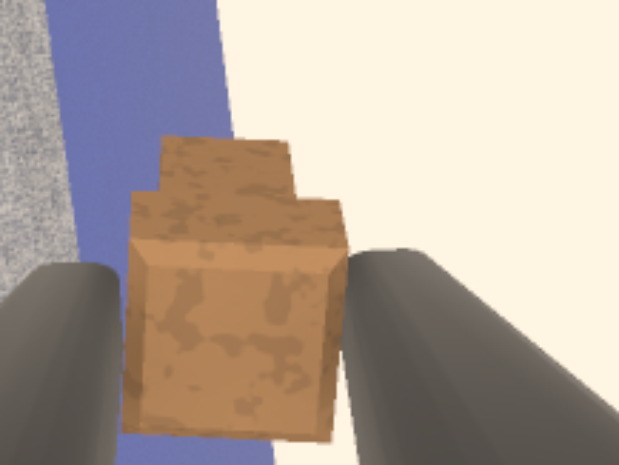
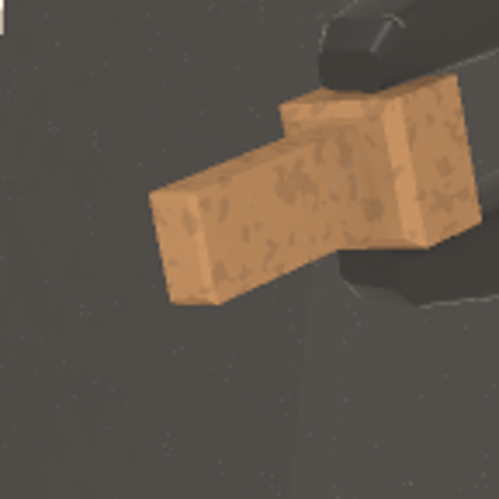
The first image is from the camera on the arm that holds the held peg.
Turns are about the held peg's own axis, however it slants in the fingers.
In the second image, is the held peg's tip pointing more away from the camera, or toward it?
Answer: toward
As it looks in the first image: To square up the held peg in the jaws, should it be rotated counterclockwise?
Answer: yes
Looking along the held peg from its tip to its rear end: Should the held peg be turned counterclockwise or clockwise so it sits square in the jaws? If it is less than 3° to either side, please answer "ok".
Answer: clockwise
